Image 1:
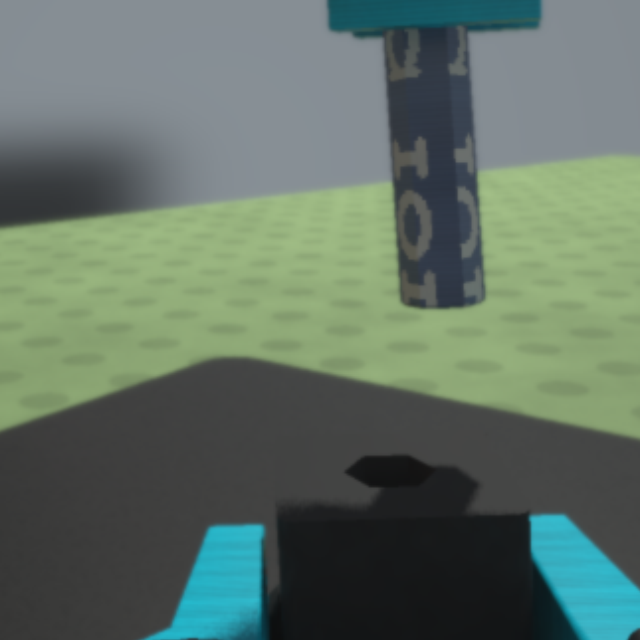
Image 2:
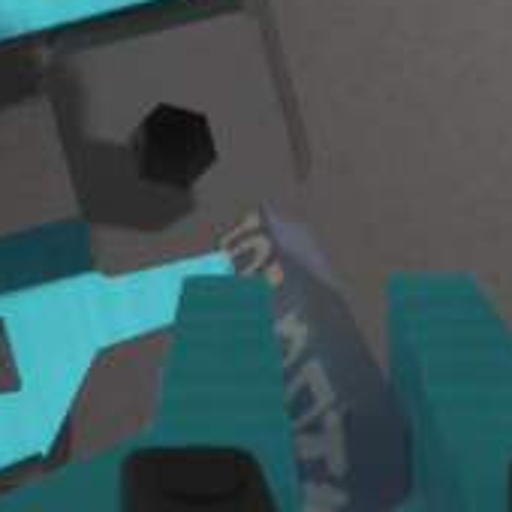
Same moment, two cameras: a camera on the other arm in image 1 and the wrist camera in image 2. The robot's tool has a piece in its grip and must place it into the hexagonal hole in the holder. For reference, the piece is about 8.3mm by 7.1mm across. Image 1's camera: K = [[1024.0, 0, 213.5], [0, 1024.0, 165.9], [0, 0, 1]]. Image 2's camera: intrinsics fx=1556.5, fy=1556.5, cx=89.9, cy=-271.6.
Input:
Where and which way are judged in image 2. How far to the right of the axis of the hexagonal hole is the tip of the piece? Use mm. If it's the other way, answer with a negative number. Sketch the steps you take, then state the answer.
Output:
Tip at (266, 253), hexagonal hole at (173, 146)
Gap along the axis ≈ 13.9 mm
Pushed straight in, it lands at (262, 196)
Its miss has a component of 89.1 px right
Scale that way ≈ 10.76 px/mm
Offset = 89.1 / 10.76 = 8.3 mm
Answer: 8.3

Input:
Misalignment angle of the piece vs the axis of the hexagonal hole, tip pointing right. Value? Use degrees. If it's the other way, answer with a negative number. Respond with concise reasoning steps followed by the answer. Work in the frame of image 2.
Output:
Tip at (266, 253)
30 mm back along its center line: (330, 409)
If it were straight, that would be at (280, 427)
The difference has a component of 50.2 px right
At about 15.53 px/mm, that's 50.2 / 15.53 = 3.2 mm
Its rear end leans asin(3.2 / 30) = 6° that way, so its tip points left
Answer: -6

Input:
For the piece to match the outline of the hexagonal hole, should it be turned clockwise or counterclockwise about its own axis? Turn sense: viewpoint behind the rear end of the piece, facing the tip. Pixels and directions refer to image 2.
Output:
Counterclockwise

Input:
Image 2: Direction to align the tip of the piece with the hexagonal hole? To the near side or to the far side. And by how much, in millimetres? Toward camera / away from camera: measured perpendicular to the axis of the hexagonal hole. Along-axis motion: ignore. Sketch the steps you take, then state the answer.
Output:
Image 2: tip at (266, 253), hexagonal hole at (173, 146)
Image 1: tip at (443, 304), hexagonal hole at (389, 470)
Let g be the gap along the axis, d the offset away from image 2's camera, and s the offset to the right in image 2
s ≈ 8.3 mm
In image 2 it looks 7.8 mm out along the axis: 0.3 g + 0.95 d - 0.09 s = 7.8
In image 1 it looks 15.7 mm out along the axis: 0.93 g - 0.06 d + 0.37 s = 15.7
Solving: g = 13.9 mm, d = 4.6 mm
Answer: Near side, 4.6 mm

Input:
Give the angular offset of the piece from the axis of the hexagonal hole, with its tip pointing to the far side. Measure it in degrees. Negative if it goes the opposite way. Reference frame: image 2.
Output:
2
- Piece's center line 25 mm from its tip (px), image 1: (426, 52)
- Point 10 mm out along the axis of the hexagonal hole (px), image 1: (385, 366)
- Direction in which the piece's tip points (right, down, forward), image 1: [0.06, 1.00, -0.02]
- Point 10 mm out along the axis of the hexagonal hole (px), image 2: (169, 181)
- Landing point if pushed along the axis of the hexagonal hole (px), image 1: (448, 441)

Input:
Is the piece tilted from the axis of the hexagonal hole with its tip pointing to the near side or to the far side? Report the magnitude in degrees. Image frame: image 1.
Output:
Near side, 6°

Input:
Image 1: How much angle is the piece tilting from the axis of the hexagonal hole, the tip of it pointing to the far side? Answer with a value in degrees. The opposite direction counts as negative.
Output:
-6
